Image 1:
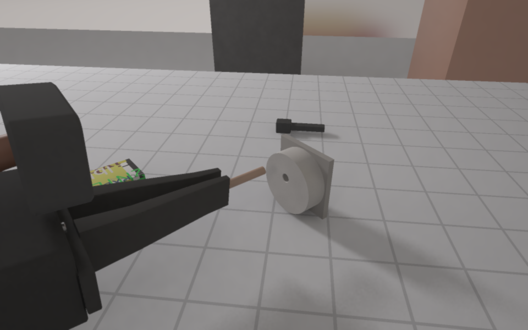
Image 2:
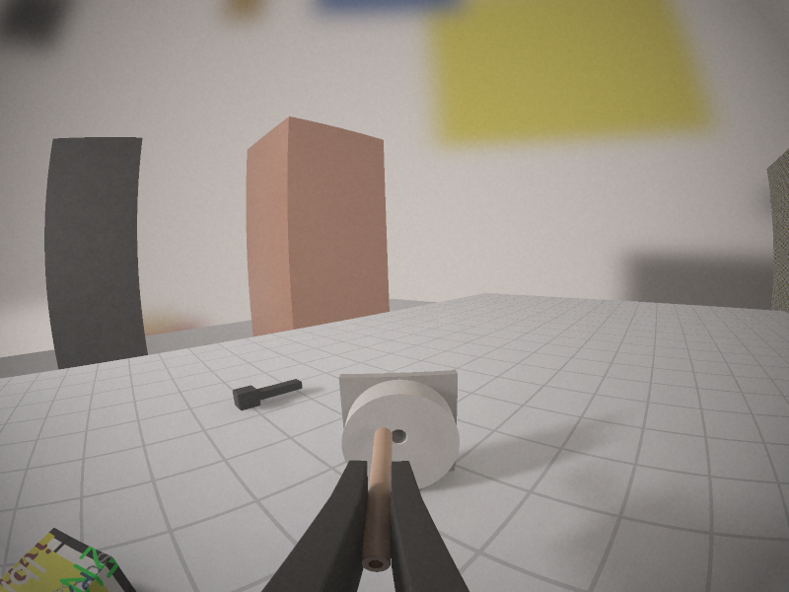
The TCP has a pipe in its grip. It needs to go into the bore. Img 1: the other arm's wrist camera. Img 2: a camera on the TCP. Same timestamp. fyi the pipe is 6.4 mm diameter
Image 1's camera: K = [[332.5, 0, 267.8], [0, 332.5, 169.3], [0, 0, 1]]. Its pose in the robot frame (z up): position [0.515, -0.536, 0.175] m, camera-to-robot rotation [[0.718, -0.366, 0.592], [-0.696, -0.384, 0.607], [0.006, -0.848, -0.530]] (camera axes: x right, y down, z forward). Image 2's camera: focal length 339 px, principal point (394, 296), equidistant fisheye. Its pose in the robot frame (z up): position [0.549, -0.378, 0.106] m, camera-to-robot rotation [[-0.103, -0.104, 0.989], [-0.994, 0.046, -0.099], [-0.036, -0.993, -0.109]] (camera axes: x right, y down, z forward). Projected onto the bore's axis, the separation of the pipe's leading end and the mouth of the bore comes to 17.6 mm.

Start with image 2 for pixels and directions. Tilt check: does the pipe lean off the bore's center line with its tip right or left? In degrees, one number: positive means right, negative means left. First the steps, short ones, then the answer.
Tip at (383, 435)
50 mm back along its center line: (377, 533)
If it were straight, that would be at (377, 533)
The difference has a component of 0.0 px left
At about 4.23 px/mm, that's 0.0 / 4.23 = 0.0 mm
Its tail end leans asin(0.0 / 50) = 0° that way
Final answer: 0
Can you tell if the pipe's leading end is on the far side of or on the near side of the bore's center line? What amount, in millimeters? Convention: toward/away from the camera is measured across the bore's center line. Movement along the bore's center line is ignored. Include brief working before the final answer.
Image 2: tip at (383, 435), bore at (398, 436)
Image 1: tip at (263, 170), bore at (285, 177)
Let g be the gap along the axis, d the offset away from image 2's camera, and s the offset to the right in image 2
s ≈ -5.9 mm
In image 2 it looks -0.8 mm out along the axis: 0.5 g + 0.86 d + 0.03 s = -0.8
In image 1 it looks 12.7 mm out along the axis: 0.83 g + 0.39 d - 0.4 s = 12.7
Solving: g = 17.6 mm, d = -11.0 mm
Final answer: near side, 11.0 mm
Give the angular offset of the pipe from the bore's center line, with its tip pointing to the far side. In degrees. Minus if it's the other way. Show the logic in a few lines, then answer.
If it were straight, the pipe would be seen about 30° from end-on
It's seen about 30° from end-on
Its tail end leans 30 - 30 = 0°
Final answer: 0
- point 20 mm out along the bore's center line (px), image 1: (265, 186)
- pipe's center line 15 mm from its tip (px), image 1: (246, 176)
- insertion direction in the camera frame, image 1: [0.79, -0.32, 0.53]
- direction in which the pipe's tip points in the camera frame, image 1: [0.79, -0.32, 0.53]
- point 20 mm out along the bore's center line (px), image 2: (399, 463)
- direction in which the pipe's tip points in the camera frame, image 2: [0.00, -0.11, 0.99]
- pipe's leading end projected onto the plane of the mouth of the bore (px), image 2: (384, 414)
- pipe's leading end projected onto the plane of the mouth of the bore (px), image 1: (281, 162)
